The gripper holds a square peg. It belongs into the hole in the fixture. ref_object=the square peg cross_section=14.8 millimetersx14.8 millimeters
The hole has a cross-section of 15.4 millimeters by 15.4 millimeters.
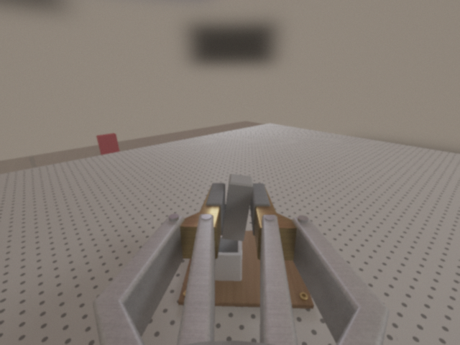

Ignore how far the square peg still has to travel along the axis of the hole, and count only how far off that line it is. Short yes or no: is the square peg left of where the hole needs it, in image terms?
No
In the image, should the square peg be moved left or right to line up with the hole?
Left
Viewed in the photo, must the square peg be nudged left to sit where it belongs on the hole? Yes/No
Yes
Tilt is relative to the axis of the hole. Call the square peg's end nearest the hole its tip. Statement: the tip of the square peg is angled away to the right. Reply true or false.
false
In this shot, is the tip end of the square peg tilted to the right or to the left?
It's tilted to the left.
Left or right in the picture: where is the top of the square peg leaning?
Right
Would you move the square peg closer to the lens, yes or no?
No
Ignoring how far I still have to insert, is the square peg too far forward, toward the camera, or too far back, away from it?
It's too far forward.
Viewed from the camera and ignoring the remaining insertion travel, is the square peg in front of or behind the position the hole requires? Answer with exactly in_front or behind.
in_front
